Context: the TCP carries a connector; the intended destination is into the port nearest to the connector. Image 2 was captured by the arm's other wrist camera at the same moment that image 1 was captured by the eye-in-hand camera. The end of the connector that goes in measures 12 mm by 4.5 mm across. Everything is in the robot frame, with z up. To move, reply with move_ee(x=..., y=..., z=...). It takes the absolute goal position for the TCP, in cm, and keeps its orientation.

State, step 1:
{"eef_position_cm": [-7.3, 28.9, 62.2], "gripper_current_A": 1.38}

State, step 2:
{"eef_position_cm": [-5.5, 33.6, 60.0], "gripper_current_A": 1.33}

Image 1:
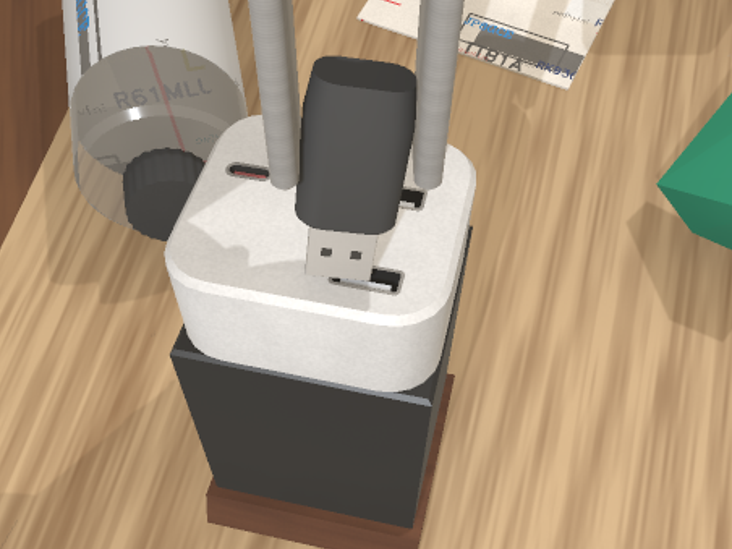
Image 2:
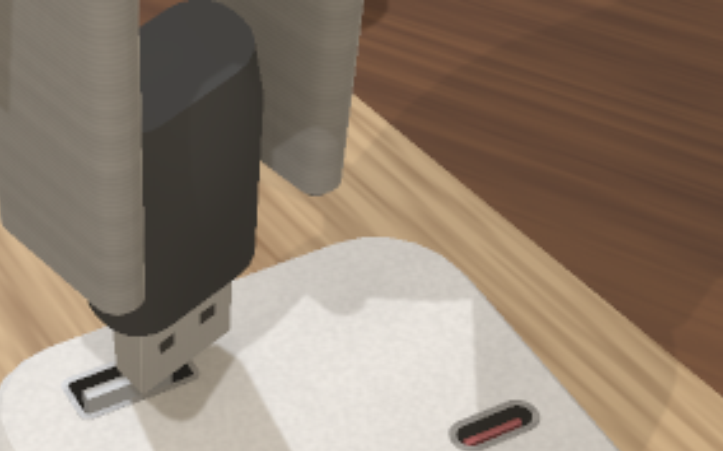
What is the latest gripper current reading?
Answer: 1.33 A

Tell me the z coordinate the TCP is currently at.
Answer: 60.0
